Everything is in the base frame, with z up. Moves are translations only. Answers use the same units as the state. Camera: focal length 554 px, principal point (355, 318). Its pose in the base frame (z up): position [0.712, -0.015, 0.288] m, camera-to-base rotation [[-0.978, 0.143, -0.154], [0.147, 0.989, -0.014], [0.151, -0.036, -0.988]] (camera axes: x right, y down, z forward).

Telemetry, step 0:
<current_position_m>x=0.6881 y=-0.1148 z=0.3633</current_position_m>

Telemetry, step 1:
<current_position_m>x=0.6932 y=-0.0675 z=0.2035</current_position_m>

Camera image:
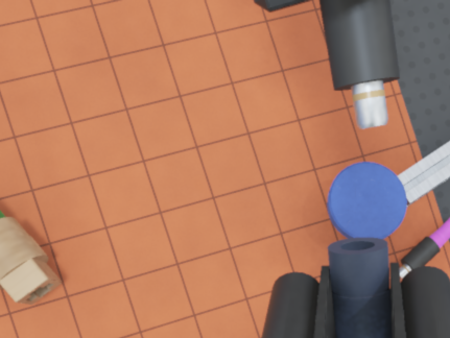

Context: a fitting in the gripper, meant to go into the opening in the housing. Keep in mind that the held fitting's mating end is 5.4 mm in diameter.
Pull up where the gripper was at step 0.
x=0.6881 y=-0.1148 z=0.3633
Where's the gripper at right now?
x=0.6932 y=-0.0675 z=0.2035
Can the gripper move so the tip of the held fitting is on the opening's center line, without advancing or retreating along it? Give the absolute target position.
x=0.6976 y=-0.0670 z=0.2047
